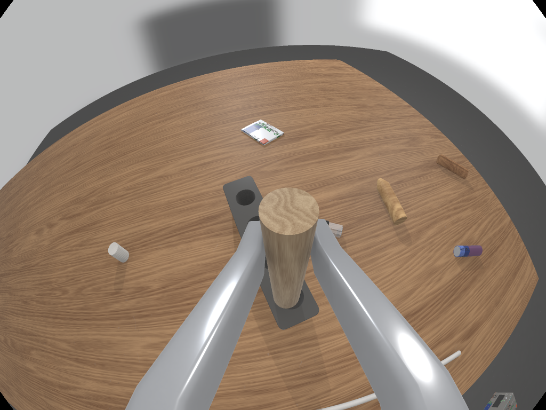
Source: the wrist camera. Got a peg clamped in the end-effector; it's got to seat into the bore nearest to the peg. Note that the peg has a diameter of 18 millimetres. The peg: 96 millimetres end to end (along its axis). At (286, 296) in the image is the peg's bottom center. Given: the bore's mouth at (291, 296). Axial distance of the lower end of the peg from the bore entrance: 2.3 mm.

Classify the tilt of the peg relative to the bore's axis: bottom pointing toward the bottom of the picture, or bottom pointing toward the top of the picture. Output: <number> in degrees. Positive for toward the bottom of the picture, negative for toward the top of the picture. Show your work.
Bottom at (286, 296)
50 mm back along its center line: (287, 269)
If it were straight, that would be at (288, 278)
The difference has a component of 9.5 px toward the top of the picture
At about 1.99 px/mm, that's 9.5 / 1.99 = 4.8 mm
Its rear end leans asin(4.8 / 50) = 6° that way, so its bottom points toward the bottom of the picture
Final answer: 6
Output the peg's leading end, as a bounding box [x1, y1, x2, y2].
[273, 284, 299, 308]
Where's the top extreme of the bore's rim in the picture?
(290, 284)
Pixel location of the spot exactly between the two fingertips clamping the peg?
(287, 234)
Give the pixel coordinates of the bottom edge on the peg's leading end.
(286, 308)
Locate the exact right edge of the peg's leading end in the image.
(299, 295)
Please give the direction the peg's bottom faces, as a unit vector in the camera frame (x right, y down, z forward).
[0.05, 0.65, 0.76]
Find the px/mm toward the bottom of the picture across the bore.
1.4
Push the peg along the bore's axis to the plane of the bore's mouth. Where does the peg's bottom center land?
(286, 296)
